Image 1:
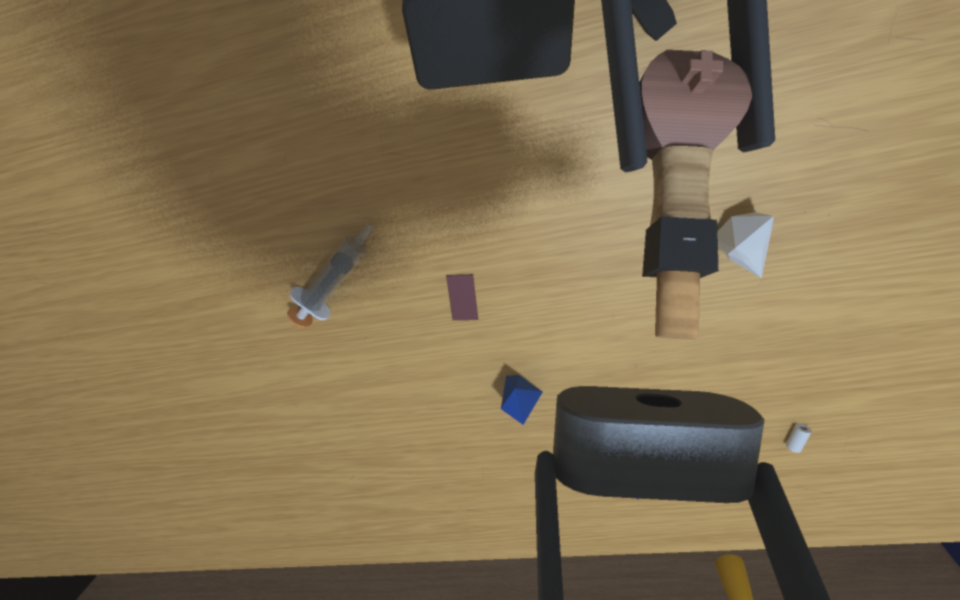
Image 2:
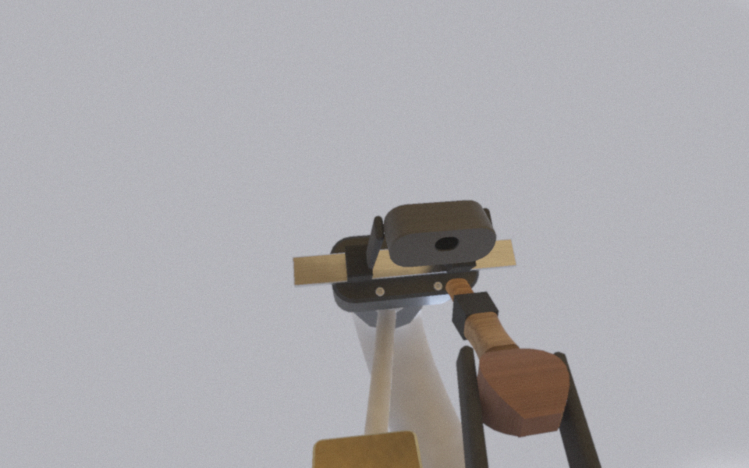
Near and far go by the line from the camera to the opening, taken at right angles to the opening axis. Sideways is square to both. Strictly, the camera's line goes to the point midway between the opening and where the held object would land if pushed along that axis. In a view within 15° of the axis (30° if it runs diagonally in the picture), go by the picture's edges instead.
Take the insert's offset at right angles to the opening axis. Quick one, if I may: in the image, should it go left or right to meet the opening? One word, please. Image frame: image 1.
left
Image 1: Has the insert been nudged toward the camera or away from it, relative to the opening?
Toward it
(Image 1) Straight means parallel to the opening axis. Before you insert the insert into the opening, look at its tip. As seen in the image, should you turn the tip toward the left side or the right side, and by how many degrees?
The left side, 5 degrees
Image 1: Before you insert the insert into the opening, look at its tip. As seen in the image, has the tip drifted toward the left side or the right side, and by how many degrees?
The right side, 5 degrees
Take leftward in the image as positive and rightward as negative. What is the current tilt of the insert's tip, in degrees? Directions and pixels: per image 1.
-5°
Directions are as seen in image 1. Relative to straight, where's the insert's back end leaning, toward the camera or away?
It's leaning away from the camera.
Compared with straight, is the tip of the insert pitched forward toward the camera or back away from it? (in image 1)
The tip is pitched forward toward the camera.
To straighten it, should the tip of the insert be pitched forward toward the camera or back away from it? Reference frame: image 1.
The tip should be pitched back away from the camera.
